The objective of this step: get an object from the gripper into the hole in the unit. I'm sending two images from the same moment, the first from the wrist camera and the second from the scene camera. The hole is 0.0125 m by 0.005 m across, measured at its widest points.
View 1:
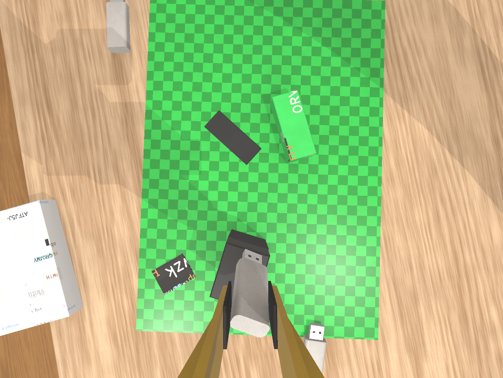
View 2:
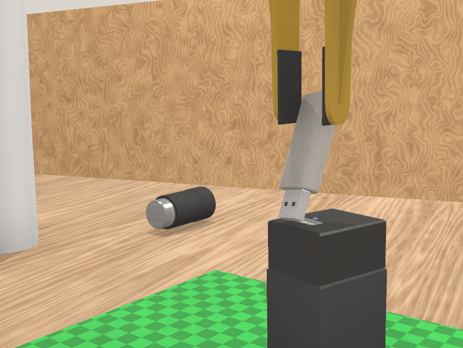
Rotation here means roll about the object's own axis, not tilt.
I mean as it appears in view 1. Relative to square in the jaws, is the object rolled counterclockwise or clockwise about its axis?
Clockwise
